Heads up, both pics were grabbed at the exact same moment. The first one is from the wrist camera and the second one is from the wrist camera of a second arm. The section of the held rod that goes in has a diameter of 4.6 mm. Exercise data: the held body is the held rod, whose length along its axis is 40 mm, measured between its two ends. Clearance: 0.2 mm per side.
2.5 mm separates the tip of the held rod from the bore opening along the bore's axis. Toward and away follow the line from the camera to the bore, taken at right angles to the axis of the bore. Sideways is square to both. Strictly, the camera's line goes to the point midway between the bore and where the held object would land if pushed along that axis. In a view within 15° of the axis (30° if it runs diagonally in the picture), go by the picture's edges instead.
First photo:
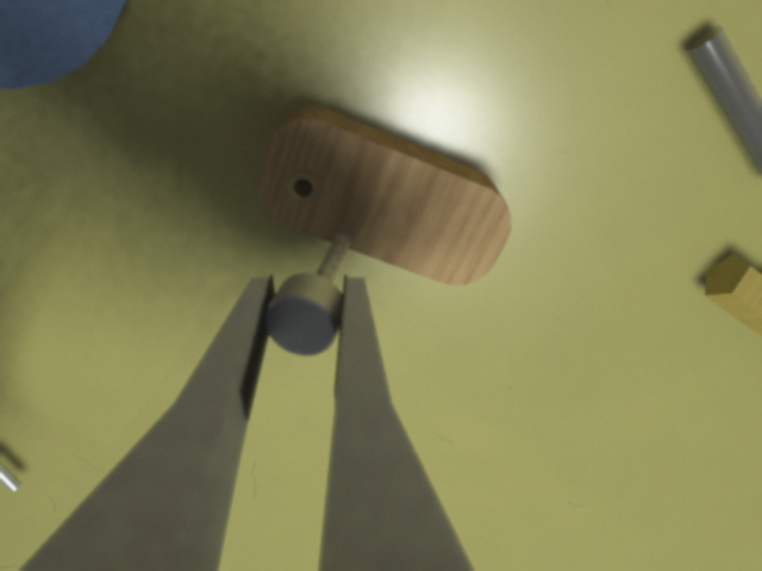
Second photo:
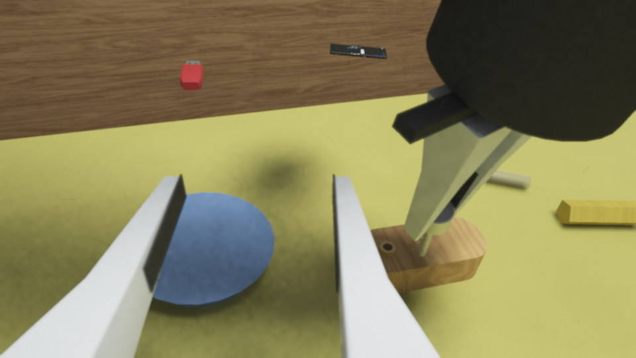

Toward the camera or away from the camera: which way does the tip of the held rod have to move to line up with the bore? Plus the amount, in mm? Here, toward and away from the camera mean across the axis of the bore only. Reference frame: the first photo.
toward, 10.4 mm
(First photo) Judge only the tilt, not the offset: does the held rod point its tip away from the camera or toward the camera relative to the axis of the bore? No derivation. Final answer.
toward
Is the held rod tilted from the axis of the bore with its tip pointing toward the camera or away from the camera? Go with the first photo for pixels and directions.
toward
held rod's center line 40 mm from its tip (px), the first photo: x=299, y=327
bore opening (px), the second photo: x=387, y=246
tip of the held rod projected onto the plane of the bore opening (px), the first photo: x=343, y=237
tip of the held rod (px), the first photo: x=342, y=241
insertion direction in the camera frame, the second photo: [-0.07, 0.75, 0.66]
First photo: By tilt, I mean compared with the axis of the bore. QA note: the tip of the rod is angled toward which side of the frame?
Right
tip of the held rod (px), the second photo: x=421, y=252
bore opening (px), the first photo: x=302, y=188
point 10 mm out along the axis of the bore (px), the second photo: x=391, y=233
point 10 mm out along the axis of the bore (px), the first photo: x=298, y=199
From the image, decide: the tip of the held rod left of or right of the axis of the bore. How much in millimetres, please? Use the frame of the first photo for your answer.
right, 13.9 mm
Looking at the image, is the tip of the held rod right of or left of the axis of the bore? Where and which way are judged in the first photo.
right
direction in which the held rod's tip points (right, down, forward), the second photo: [0.00, 0.61, 0.80]
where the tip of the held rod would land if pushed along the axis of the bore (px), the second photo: x=420, y=255
